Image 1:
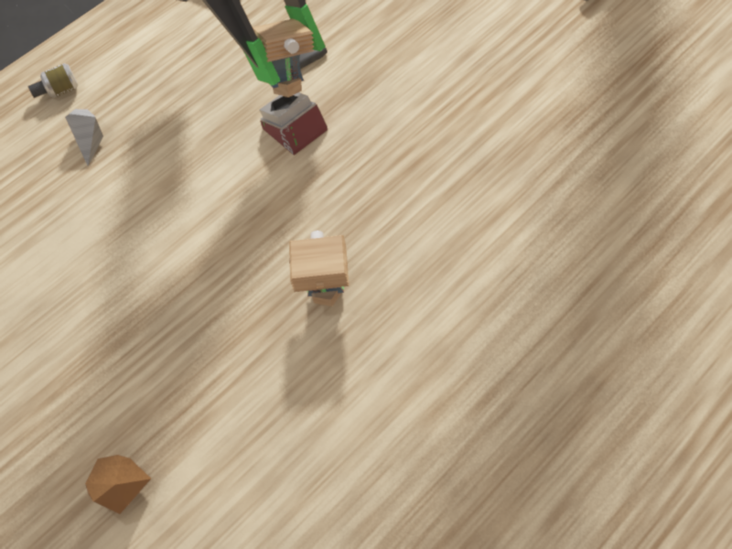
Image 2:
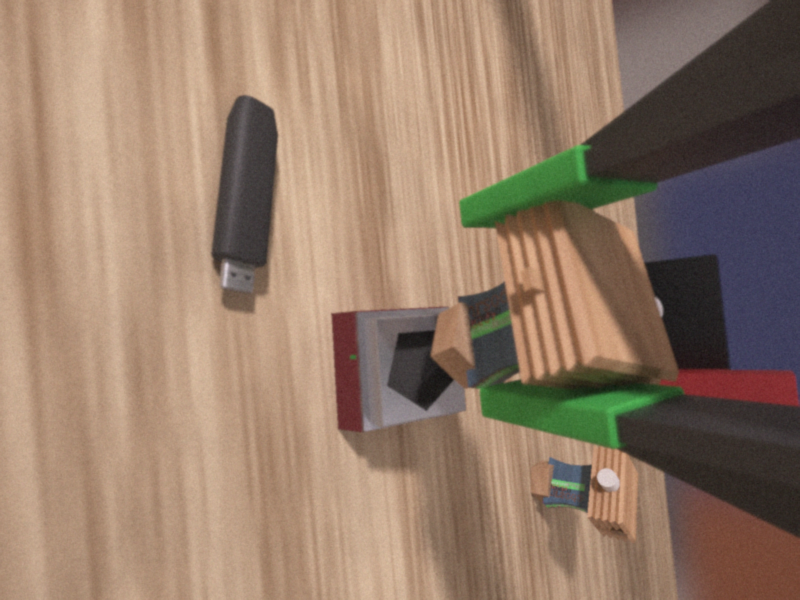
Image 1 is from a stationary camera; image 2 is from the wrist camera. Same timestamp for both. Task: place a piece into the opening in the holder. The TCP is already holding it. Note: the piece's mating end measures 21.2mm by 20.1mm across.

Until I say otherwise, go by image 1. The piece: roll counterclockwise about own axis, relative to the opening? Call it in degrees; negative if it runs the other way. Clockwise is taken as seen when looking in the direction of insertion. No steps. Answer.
-12

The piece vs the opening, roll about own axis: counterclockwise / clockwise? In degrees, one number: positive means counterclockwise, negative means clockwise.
-12

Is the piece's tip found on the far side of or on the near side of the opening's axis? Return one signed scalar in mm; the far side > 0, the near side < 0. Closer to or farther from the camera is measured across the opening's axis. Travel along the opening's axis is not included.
-4

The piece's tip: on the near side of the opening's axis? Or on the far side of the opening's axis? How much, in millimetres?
4 mm to the near side

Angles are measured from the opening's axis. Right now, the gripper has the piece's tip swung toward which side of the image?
Left

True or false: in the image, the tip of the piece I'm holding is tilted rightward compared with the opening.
False

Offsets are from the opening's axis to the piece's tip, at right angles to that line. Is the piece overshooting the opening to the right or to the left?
right

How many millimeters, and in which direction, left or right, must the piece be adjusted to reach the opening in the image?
7 mm, left
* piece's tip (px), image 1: (287, 90)
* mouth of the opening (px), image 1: (283, 102)
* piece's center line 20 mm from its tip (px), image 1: (284, 65)
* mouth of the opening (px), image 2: (423, 366)
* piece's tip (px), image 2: (458, 349)
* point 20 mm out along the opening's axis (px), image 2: (465, 371)
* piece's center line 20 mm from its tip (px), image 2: (513, 326)
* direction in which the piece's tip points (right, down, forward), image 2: [-0.57, 0.37, 0.73]
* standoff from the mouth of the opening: 9 mm
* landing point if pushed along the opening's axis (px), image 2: (441, 348)
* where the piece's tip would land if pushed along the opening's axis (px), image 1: (292, 100)
